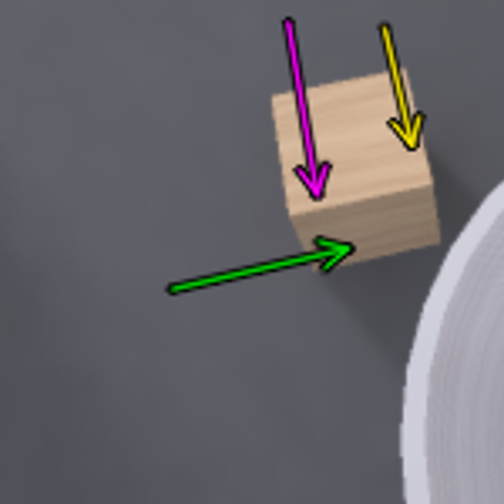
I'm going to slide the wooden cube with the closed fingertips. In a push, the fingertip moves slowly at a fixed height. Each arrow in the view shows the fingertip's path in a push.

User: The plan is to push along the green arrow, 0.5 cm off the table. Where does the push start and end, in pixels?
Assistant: From (171, 289) to (348, 248)

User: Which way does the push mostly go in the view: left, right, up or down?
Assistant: right

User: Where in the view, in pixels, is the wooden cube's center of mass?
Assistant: (358, 171)

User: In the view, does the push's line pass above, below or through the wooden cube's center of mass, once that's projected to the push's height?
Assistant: Below it

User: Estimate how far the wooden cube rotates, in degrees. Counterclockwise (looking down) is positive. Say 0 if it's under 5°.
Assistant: 60
